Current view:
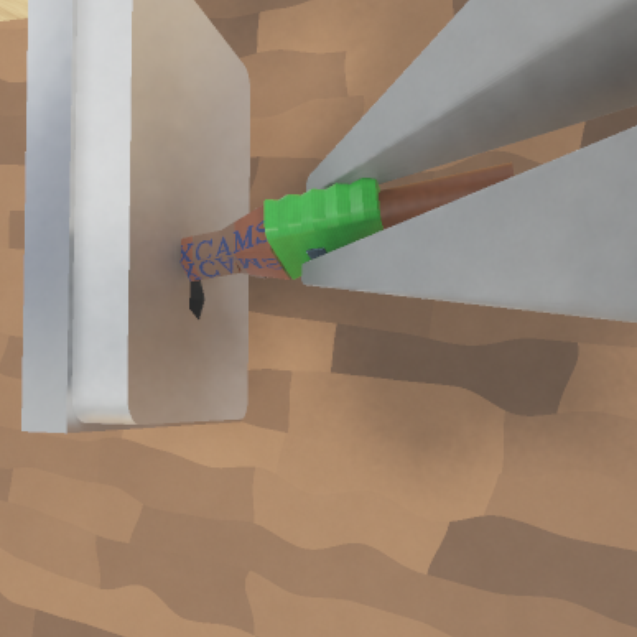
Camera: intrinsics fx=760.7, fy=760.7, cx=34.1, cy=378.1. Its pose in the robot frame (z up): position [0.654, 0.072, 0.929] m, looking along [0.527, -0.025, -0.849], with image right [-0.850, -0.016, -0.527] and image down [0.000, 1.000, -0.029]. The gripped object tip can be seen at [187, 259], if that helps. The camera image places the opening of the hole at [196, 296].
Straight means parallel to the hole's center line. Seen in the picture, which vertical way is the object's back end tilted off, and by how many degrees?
Up, 6°
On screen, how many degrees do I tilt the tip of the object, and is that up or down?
6°, up
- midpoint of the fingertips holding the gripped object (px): [312, 232]
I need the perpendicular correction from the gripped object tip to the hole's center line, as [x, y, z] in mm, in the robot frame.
[0.0, 6.4, -6.7]
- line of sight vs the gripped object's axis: 71 deg
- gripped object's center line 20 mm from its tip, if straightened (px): [294, 249]
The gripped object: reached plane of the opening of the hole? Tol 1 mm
yes
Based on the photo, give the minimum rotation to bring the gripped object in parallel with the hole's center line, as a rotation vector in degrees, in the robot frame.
[0, 0, -6]
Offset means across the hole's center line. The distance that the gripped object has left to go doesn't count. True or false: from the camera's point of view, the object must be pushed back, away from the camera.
True
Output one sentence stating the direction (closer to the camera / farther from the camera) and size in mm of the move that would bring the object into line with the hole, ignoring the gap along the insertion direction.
Move it 6 mm farther from the camera.
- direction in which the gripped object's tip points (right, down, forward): [-0.84, 0.10, 0.53]
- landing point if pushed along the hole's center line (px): [185, 259]
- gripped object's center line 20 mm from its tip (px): [294, 238]
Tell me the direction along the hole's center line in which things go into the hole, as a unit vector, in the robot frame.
[1.00, 0.00, 0.00]
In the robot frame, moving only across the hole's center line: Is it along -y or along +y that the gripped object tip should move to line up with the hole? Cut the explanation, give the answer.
+y
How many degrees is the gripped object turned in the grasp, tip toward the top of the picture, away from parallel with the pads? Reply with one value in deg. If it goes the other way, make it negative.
-8
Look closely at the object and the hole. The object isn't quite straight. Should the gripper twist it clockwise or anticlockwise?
anticlockwise
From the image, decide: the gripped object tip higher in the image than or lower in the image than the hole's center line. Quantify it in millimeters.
7 mm higher
